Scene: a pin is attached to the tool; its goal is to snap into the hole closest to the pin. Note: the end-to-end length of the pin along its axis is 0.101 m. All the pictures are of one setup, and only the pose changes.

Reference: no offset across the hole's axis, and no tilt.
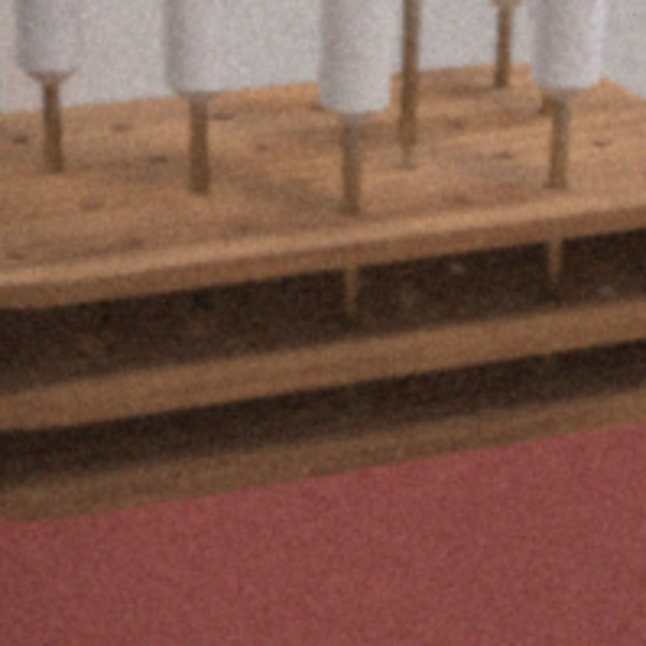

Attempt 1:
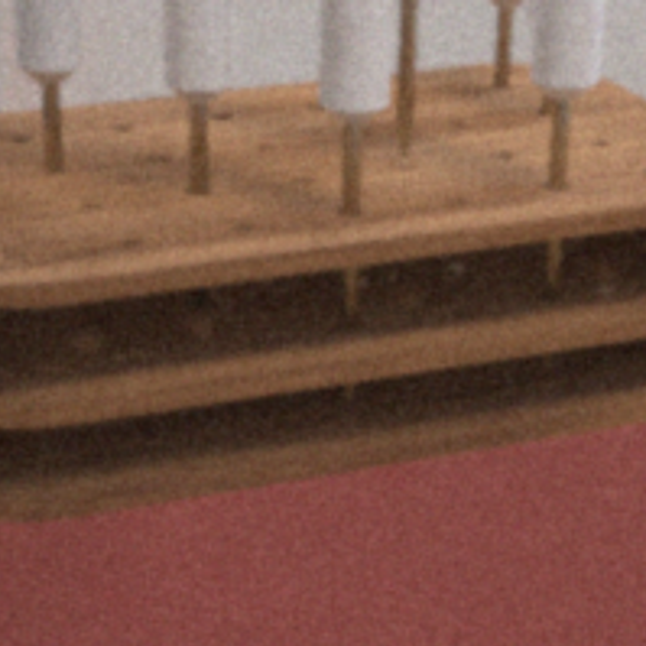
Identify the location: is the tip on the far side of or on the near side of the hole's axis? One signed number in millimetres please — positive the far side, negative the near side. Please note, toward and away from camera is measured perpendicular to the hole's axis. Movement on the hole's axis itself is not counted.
1

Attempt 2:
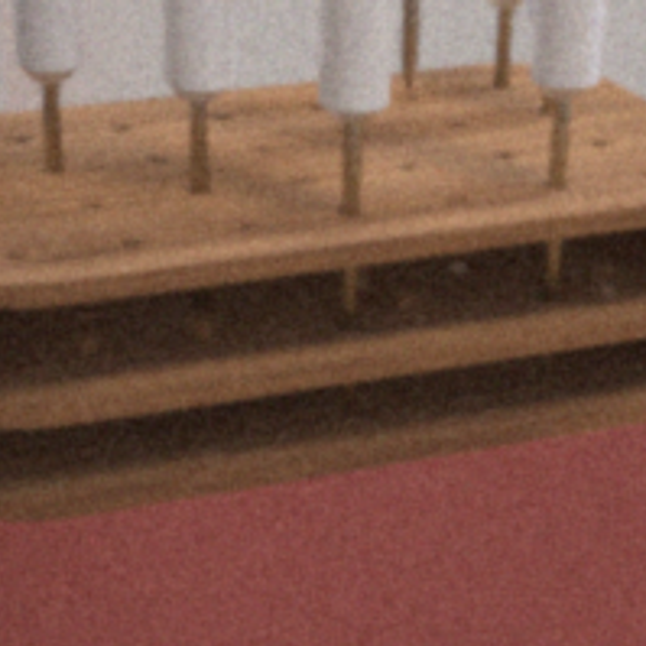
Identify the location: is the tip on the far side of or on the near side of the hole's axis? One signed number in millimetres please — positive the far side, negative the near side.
0

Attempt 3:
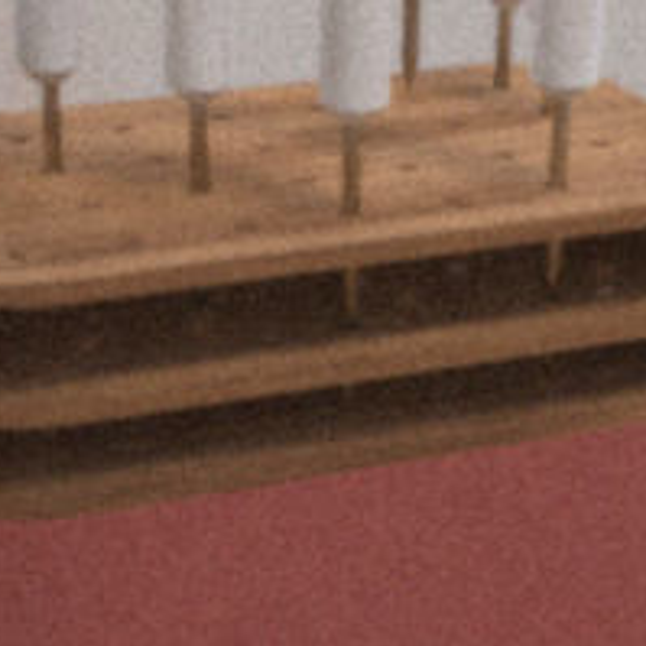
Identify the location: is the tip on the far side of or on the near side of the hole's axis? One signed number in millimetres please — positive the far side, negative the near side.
0

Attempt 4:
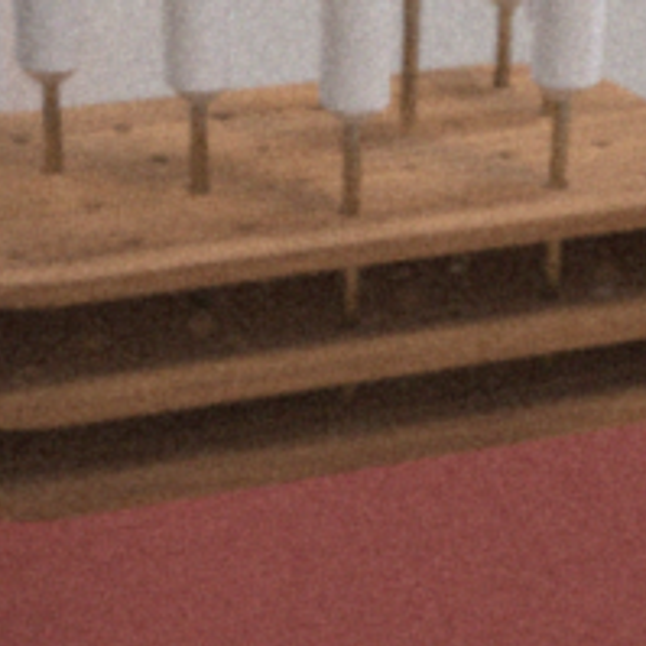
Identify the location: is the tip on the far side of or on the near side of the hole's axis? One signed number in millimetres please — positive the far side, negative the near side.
0

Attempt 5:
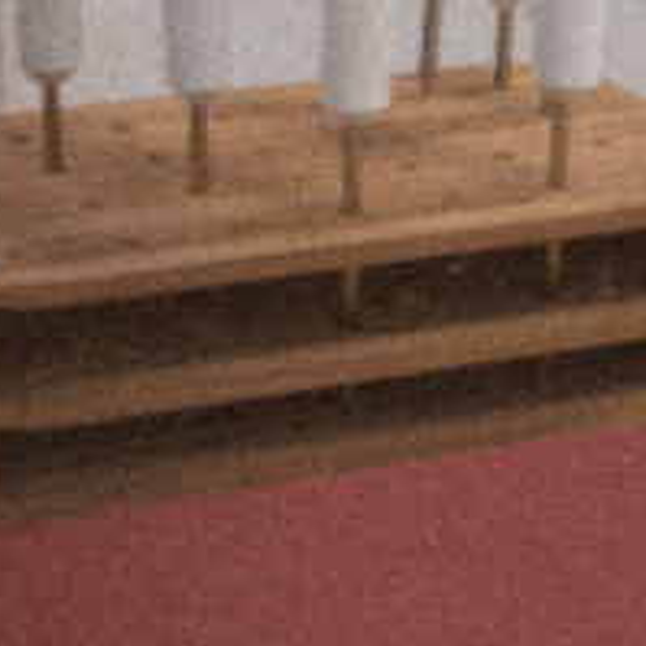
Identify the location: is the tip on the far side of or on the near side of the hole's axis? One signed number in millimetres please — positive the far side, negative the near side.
-1

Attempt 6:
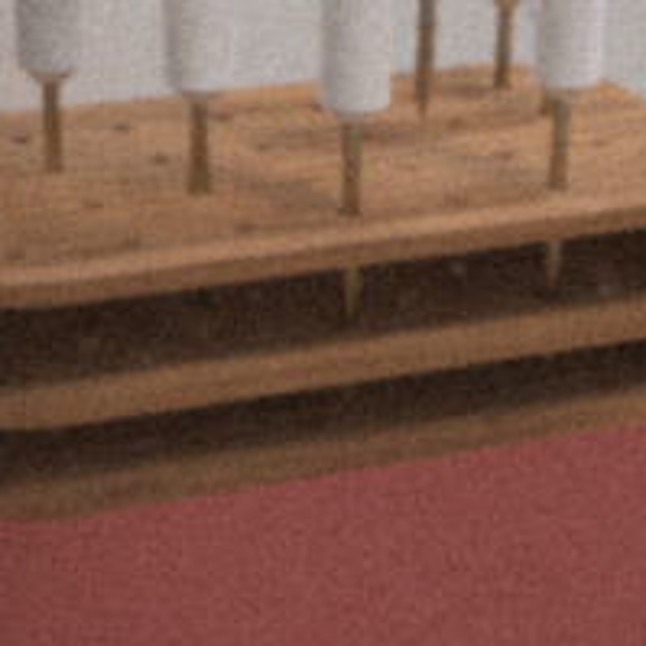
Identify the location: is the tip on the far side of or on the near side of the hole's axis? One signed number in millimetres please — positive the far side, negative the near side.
-3

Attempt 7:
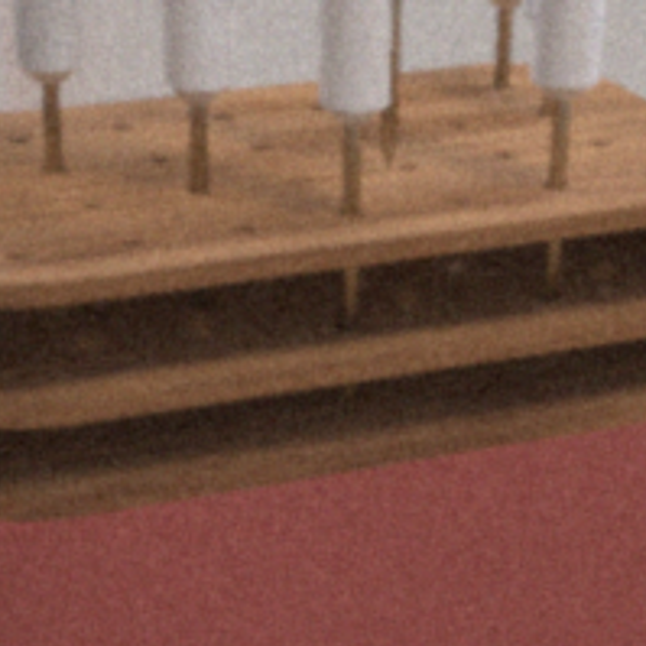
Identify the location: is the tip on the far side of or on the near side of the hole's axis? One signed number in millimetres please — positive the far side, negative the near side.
-2
